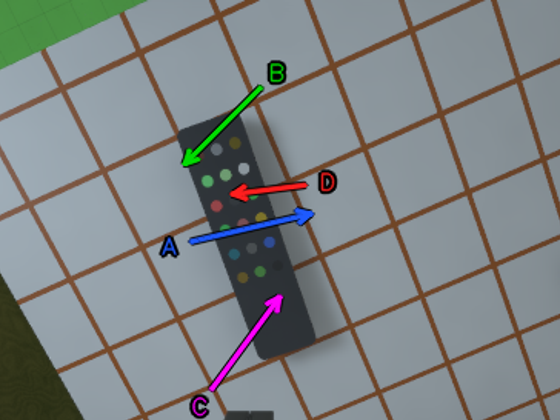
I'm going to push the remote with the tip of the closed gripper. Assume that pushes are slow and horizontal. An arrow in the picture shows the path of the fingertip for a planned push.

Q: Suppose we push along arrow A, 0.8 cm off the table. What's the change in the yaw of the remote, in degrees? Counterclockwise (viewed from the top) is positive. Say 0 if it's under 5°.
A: -46
